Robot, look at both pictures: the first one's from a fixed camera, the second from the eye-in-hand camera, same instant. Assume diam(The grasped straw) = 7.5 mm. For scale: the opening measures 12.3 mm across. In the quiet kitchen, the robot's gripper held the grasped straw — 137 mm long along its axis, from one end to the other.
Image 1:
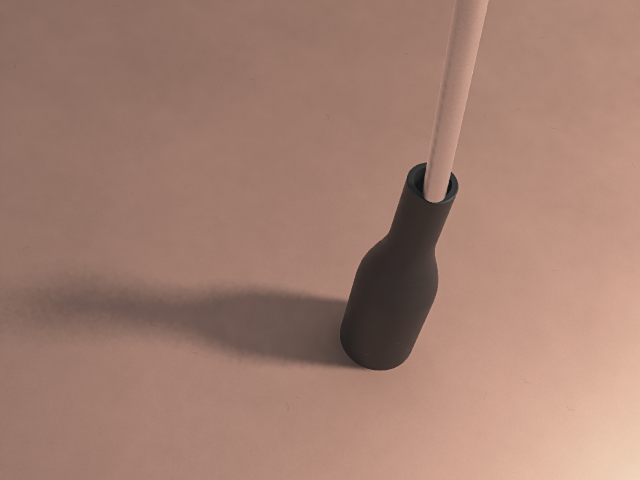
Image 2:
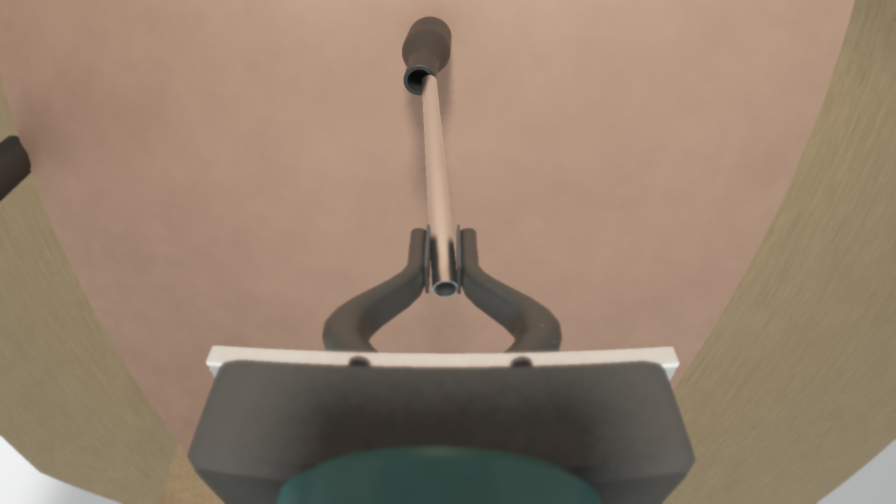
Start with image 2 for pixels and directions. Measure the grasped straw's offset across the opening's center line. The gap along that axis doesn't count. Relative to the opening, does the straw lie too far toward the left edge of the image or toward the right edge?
It lies too far toward the right edge.

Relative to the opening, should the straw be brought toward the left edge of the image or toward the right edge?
It should be brought toward the left edge.

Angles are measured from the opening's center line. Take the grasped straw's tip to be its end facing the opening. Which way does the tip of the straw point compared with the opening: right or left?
Left

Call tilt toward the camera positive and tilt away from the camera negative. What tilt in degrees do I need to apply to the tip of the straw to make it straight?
-6°

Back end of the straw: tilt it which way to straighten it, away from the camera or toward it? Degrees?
Toward the camera, 6°
